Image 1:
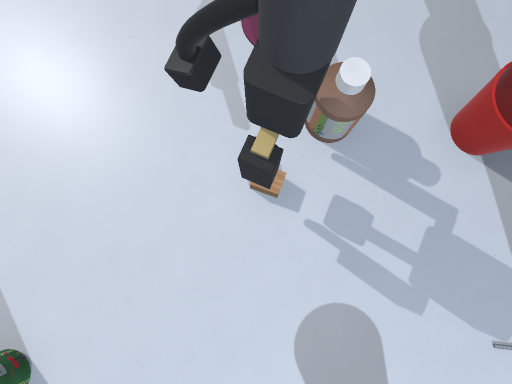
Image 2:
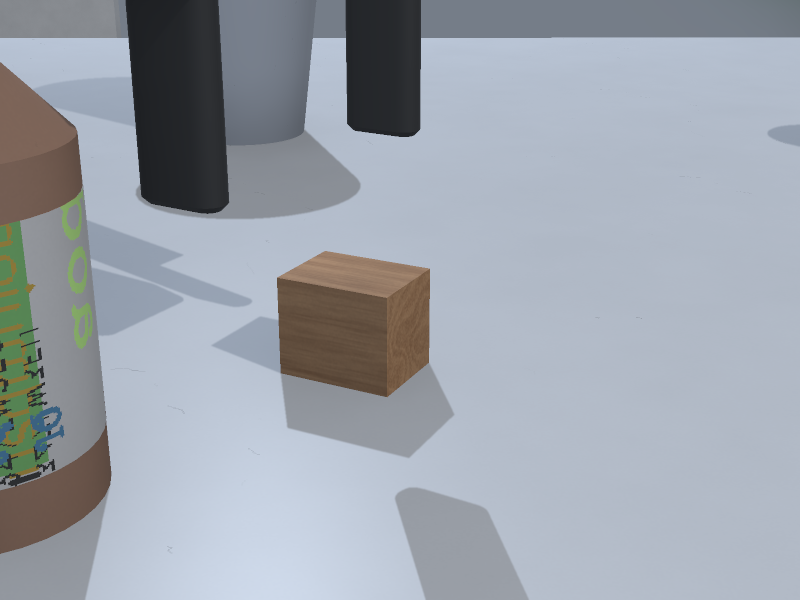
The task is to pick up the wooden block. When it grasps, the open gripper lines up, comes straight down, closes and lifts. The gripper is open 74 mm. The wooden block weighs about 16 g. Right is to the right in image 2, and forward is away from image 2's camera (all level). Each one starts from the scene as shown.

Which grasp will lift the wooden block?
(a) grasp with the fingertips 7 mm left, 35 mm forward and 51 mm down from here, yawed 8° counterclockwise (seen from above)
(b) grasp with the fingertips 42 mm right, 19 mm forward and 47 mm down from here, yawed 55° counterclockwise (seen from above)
(a)

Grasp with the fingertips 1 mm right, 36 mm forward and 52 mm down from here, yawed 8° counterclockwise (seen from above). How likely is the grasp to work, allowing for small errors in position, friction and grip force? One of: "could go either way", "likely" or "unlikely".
likely

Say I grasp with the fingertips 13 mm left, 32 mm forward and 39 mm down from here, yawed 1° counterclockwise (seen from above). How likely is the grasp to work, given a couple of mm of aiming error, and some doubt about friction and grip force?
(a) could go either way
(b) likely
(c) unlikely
c
